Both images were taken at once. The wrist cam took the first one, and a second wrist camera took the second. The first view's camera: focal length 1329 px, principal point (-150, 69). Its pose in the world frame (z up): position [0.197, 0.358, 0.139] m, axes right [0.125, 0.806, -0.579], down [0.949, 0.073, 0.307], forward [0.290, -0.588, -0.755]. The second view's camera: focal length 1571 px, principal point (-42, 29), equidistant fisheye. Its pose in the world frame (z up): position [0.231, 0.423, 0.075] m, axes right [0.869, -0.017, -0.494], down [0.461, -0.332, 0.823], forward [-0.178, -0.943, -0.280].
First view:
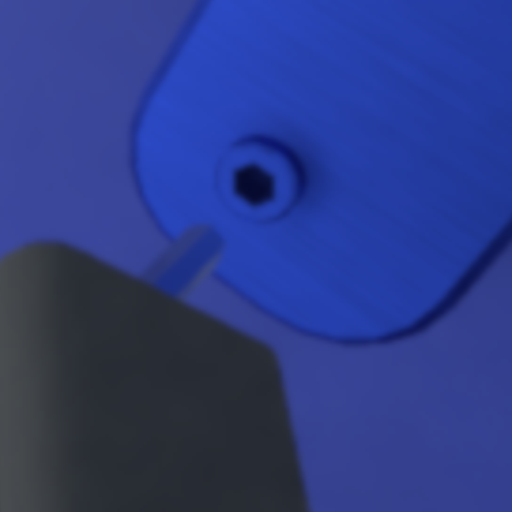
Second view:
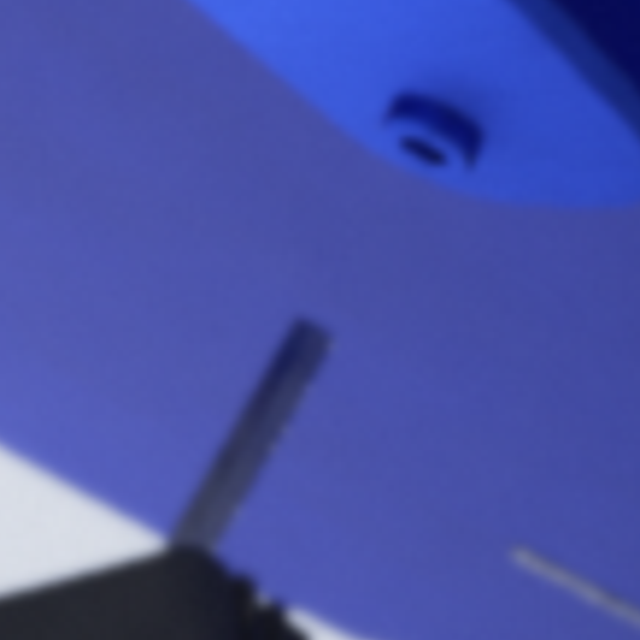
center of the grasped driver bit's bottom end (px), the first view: (205, 242)
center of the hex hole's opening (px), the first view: (253, 185)
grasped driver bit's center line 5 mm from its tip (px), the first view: (181, 267)
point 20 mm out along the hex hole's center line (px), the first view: (160, 284)
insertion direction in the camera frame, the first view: [0.58, -0.31, 0.76]
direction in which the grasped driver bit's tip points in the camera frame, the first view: [0.56, -0.26, 0.79]
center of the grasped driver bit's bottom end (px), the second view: (315, 329)
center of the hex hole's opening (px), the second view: (423, 151)
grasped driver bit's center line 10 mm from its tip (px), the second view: (241, 459)
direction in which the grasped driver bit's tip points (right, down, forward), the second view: [0.54, -0.79, 0.30]
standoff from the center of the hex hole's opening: 15.3 mm
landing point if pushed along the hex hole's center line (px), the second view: (410, 133)
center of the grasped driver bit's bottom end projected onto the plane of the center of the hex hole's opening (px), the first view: (273, 169)
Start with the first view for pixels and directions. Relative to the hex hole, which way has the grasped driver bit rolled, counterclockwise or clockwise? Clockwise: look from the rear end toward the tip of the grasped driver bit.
clockwise
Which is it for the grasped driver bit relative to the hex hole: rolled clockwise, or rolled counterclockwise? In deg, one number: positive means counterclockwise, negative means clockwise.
-18
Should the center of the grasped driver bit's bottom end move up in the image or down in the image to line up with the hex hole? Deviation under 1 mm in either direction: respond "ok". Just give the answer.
down
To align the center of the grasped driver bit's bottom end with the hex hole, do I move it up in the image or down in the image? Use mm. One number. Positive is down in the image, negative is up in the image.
1.9
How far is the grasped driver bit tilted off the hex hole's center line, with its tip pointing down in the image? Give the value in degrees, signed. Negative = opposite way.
3
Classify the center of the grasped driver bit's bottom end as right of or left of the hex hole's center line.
right
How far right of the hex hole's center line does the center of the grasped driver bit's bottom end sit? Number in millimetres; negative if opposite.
1.5
